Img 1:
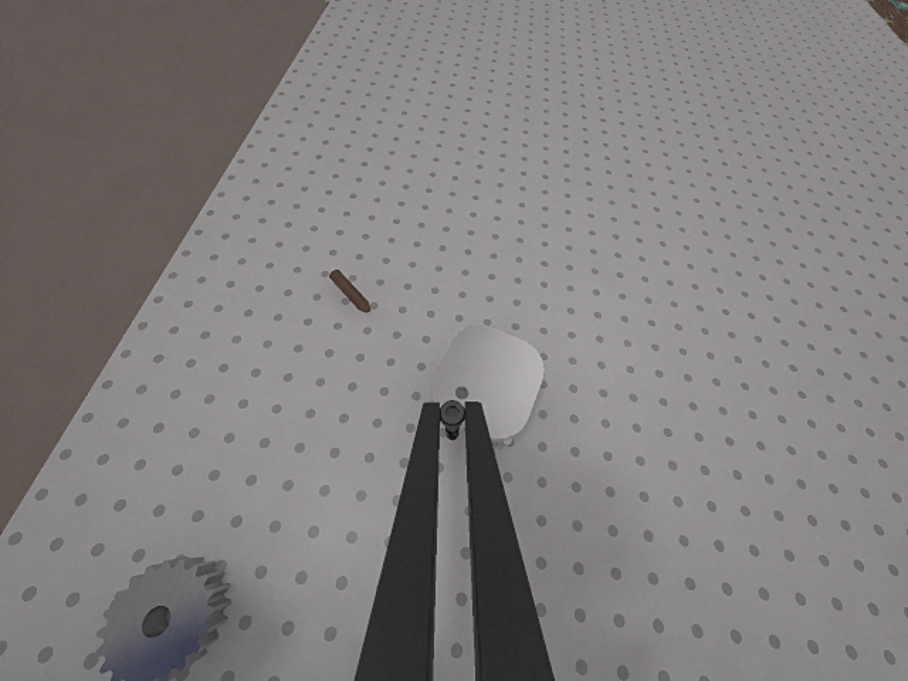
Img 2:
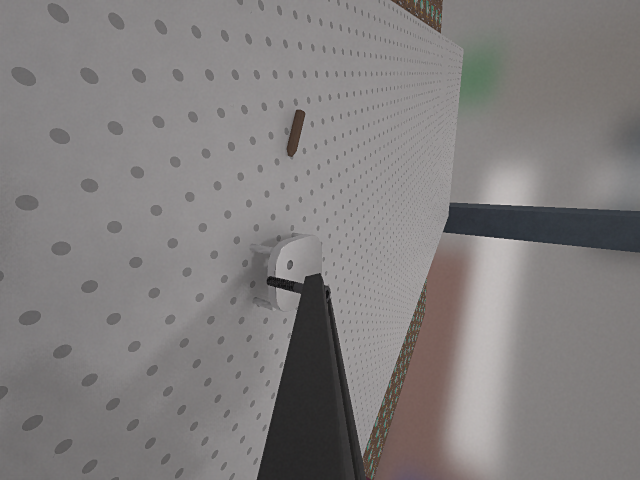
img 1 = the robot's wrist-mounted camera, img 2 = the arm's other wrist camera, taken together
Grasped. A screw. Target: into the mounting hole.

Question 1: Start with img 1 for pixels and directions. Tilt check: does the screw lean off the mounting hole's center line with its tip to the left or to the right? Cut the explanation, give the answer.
Right

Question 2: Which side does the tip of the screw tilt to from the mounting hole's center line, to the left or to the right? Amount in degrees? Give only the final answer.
3.8° right

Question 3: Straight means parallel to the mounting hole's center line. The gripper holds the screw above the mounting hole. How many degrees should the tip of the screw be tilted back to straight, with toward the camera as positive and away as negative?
+2.9°

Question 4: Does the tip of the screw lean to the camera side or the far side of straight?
It leans to the far side, by 2.9°.

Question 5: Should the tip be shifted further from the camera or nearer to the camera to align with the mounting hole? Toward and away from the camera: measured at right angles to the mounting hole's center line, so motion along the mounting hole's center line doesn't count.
Further

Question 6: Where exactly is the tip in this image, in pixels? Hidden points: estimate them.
[452, 433]

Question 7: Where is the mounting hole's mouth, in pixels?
[461, 392]

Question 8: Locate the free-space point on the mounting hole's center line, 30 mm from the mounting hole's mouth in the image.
[469, 370]

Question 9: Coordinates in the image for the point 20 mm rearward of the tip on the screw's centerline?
[452, 425]

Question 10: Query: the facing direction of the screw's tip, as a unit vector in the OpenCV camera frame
[0.00, 0.42, 0.91]

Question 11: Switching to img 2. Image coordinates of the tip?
[269, 280]

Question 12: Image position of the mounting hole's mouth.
[289, 264]

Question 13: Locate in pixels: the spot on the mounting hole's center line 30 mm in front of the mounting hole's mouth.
[328, 273]

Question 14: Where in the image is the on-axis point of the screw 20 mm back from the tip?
[294, 286]

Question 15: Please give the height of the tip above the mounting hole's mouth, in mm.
0.5

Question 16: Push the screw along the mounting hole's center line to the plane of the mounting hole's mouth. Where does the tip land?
[269, 280]

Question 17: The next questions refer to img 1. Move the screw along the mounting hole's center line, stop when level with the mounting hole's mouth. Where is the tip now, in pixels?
[452, 434]
